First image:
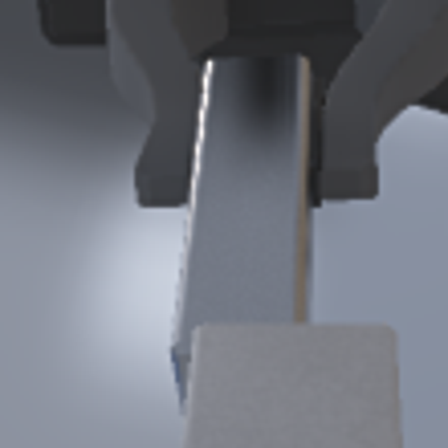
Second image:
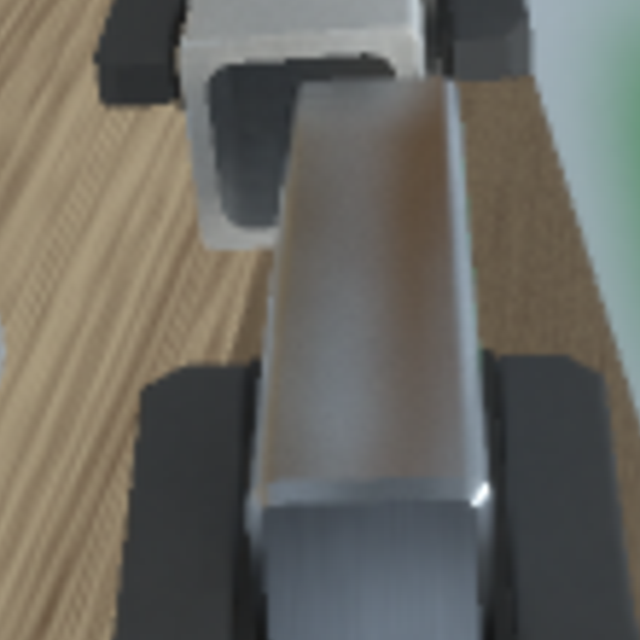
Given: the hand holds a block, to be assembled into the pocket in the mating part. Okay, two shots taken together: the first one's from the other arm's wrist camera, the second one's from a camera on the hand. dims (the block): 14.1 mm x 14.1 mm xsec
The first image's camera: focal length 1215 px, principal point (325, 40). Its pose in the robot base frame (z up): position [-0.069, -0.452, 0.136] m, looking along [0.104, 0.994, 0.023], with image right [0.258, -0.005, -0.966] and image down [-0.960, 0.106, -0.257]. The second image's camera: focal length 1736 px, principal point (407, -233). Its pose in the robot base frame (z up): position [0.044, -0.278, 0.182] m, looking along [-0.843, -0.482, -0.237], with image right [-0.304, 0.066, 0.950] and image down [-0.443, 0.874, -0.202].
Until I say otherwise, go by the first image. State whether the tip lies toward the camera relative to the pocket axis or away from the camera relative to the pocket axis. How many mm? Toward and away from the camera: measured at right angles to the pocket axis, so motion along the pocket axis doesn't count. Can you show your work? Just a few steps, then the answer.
The first image: tip at (241, 389), pocket at (296, 385)
The second image: tip at (376, 147), pocket at (308, 143)
Let g be the gap along the axis, d the offset away from the first image's camera, and s the offset to the right in the first image
s ≈ -5.7 mm
In the first image it looks -0.5 mm out along the axis: 0.8 g - 0.6 d - 0.02 s = -0.5
In the second image it looks 0.0 mm out along the axis: 0.51 g + 0.84 d + 0.19 s = 0.0
Solving: g = 0.1 mm, d = 1.2 mm
So: Away, 1.2 mm

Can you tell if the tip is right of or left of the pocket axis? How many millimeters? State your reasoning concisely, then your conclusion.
Tip at (241, 389), pocket at (296, 385)
Gap along the axis ≈ 0.2 mm
Pushed straight in, it lands at (241, 390)
Its miss has a component of 54.3 px left
Scale that way ≈ 9.51 px/mm
Offset = 54.3 / 9.51 = 5.7 mm
So: Left, 5.7 mm

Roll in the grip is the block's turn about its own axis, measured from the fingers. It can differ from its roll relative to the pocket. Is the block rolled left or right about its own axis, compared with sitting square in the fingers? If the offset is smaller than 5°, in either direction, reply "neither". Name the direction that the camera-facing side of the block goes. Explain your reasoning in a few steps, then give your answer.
Across its tip, its midline runs from (183, 391) to (299, 387)
Square in the fingers, that would run from (183, 391) to (299, 387)
So it's rolled about 0°
So: neither

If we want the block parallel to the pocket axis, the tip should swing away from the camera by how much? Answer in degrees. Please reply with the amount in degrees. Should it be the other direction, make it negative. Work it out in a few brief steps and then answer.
Tip at (241, 389)
30 mm back along its center line: (255, 190)
If it were straight, that would be at (255, 190)
The difference has a component of 0.0 px toward the camera
At about 5.78 px/mm, that's 0.0 / 5.78 = 0.0 mm
Its back end leans asin(0.0 / 30) = 0° that way
So: 0
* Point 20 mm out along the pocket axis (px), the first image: (299, 245)
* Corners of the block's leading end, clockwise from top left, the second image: (300, 85), (447, 80), (450, 208), (307, 212)
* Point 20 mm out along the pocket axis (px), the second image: (296, 283)
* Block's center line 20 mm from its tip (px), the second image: (375, 288)
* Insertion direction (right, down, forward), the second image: [-0.01, -0.31, 0.95]
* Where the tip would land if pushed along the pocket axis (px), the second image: (376, 146)

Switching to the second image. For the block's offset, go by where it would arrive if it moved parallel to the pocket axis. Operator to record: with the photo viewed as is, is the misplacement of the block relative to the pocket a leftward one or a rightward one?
Rightward
